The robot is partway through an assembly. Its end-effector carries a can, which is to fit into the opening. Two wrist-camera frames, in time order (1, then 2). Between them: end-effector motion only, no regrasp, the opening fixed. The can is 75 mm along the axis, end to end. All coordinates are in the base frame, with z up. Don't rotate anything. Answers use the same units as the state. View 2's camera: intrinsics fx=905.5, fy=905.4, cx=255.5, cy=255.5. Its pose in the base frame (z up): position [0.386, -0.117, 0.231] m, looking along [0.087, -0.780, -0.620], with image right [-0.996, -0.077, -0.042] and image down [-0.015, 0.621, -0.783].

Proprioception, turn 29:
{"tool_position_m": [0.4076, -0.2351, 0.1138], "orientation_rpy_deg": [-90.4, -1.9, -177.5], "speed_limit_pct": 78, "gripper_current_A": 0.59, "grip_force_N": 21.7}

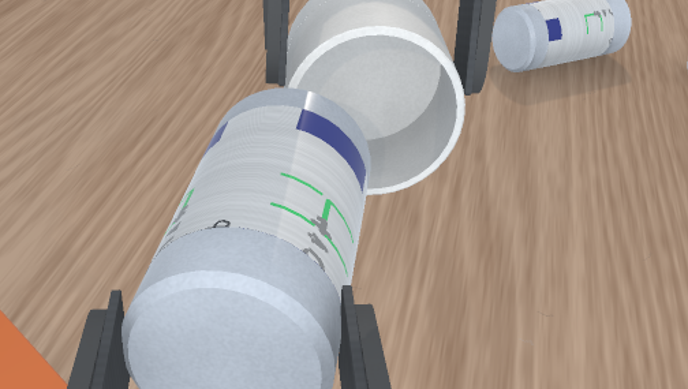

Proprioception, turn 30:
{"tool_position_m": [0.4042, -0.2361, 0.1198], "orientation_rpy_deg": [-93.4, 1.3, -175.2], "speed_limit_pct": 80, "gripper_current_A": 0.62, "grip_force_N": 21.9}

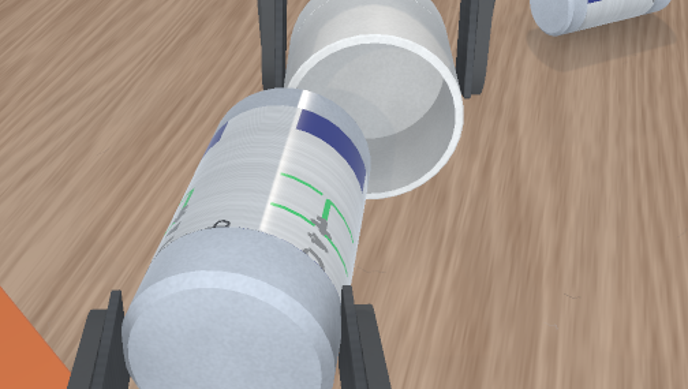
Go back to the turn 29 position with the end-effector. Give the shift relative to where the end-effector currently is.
[0.0034, 0.0010, -0.0060]

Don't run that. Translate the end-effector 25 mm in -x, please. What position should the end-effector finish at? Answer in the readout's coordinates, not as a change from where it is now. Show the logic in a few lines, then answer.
Now at [0.4042, -0.2361, 0.1198]
Move by [-0.0250, 0.0000, 0.0000]
x: 0.4042 - 0.0250 = 0.3792
y: -0.2361 + 0.0000 = -0.2361
z: 0.1198 + 0.0000 = 0.1198
So: [0.3792, -0.2361, 0.1198]
